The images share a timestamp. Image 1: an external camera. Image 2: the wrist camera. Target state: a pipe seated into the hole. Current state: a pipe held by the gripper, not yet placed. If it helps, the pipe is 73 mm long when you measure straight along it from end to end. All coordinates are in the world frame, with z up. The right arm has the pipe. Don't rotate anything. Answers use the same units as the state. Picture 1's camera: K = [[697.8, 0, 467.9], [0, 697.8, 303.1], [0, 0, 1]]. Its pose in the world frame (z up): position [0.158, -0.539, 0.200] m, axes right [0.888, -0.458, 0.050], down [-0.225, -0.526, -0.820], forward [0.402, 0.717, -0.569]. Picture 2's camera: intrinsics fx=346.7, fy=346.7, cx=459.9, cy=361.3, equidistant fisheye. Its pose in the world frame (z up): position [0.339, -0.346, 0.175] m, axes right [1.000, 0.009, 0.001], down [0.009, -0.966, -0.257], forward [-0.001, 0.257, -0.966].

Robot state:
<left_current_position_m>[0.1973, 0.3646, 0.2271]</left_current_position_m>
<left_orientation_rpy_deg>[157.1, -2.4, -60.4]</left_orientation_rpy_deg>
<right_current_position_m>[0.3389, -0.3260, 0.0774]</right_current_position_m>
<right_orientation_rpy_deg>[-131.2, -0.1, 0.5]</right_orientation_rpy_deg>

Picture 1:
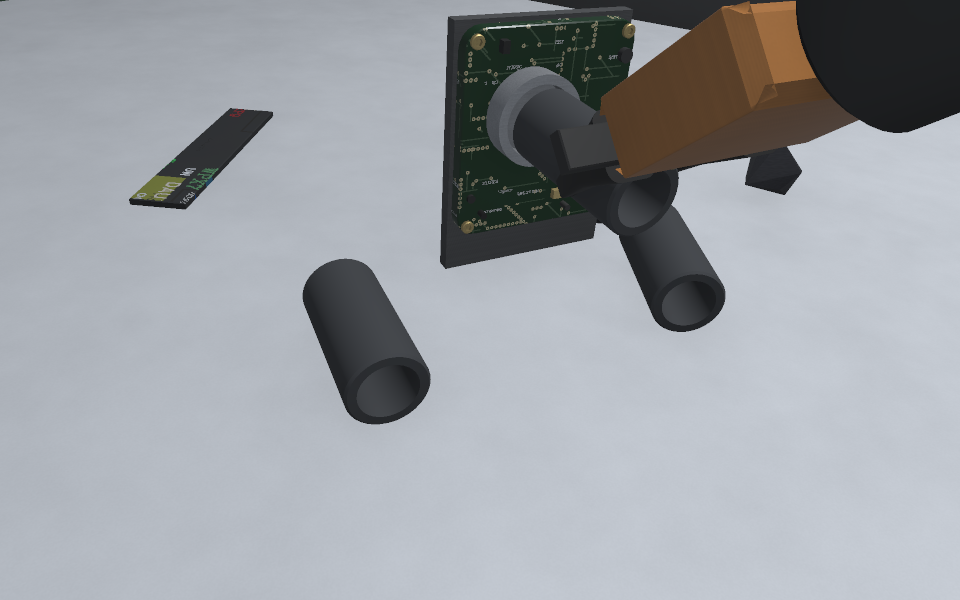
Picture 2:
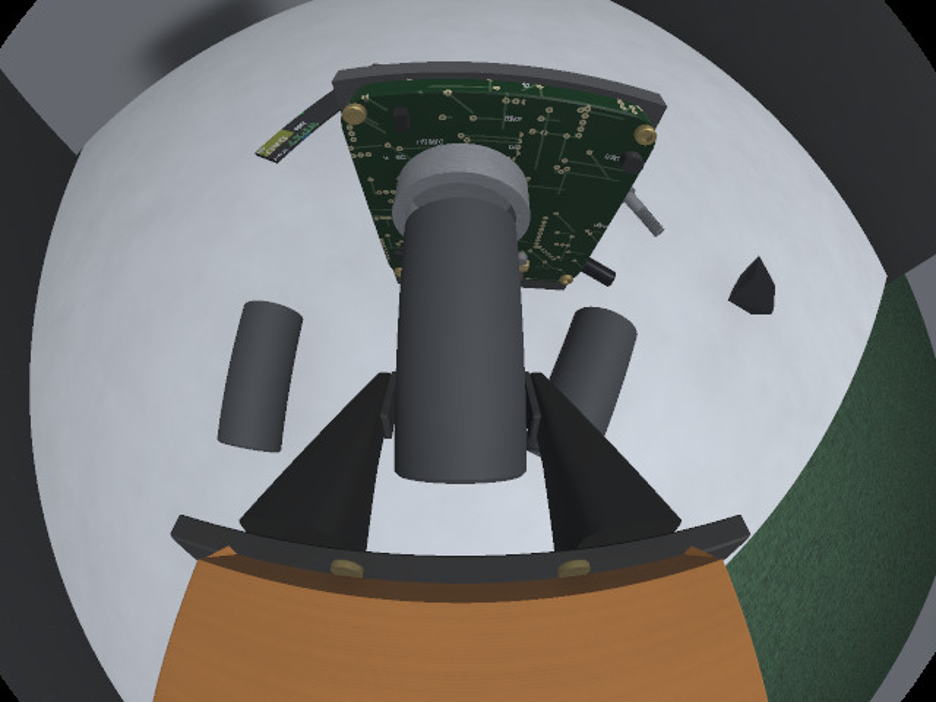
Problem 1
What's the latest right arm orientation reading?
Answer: [-131.2, -0.1, 0.5]
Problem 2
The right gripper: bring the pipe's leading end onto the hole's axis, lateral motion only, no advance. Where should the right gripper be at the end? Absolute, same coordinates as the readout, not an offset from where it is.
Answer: [0.3389, -0.3260, 0.0774]
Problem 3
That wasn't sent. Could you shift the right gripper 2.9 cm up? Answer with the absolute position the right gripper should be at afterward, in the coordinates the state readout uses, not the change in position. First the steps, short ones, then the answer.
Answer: Now at [0.3389, -0.3260, 0.0774]
Move by [0.0000, 0.0000, 0.0290]
x: 0.3389 + 0.0000 = 0.3389
y: -0.3260 + 0.0000 = -0.3260
z: 0.0774 + 0.0290 = 0.1064
Answer: [0.3389, -0.3260, 0.1064]
